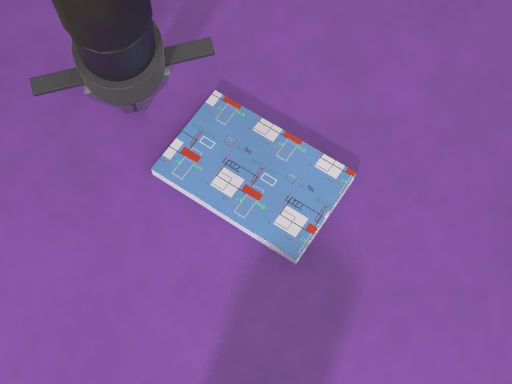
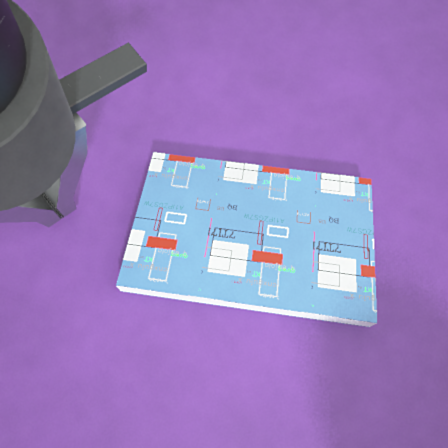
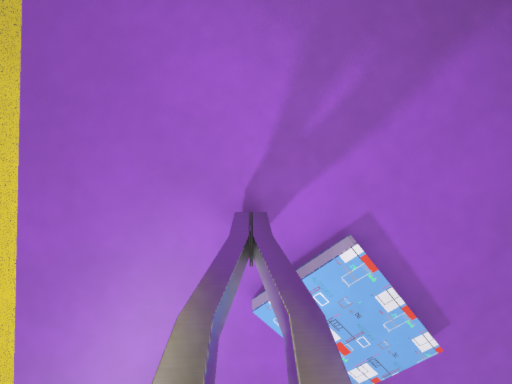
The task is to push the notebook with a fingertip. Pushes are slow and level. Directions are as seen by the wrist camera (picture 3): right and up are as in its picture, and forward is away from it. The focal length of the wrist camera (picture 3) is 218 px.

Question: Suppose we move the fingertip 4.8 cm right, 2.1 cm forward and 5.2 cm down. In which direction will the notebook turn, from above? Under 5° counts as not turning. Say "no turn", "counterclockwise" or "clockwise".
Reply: no turn
